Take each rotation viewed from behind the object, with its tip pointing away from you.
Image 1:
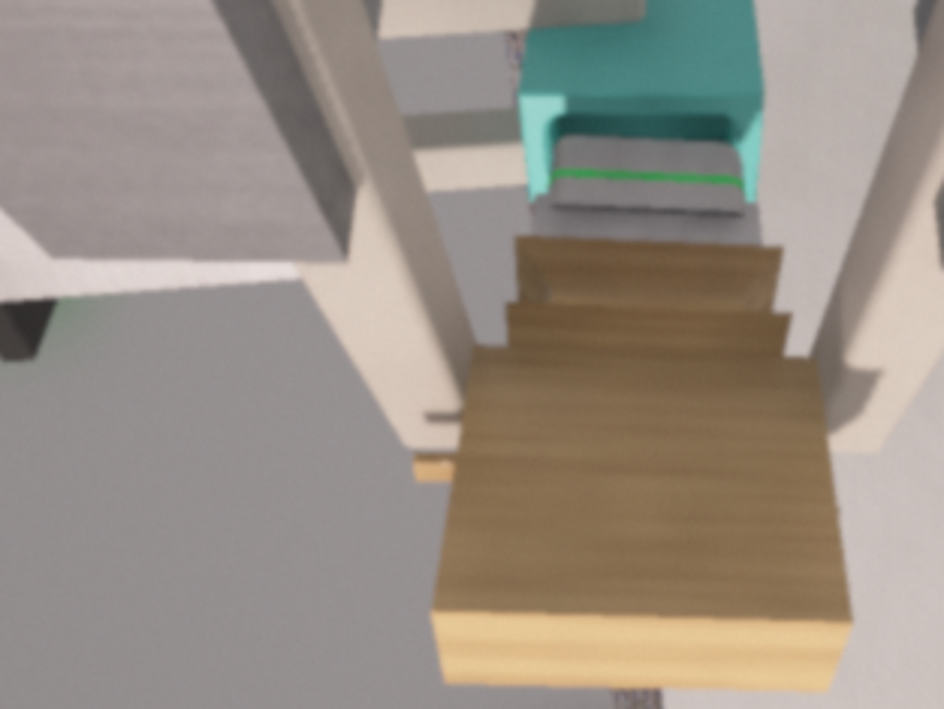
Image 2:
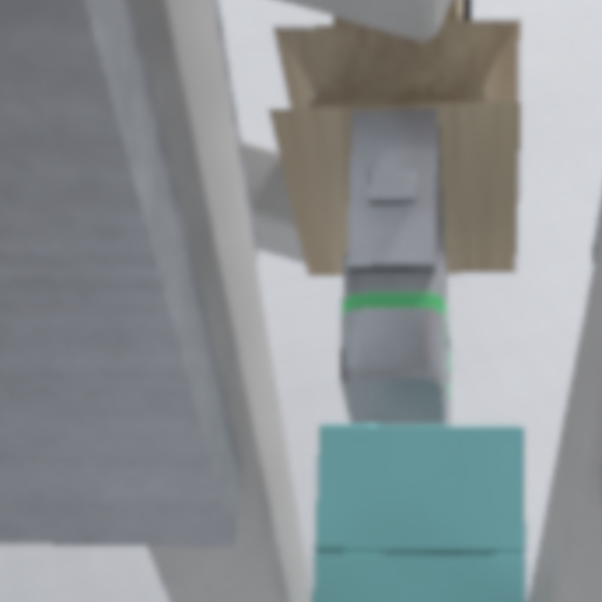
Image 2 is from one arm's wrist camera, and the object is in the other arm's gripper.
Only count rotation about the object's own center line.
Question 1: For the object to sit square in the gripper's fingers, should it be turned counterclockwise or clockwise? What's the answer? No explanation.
counterclockwise
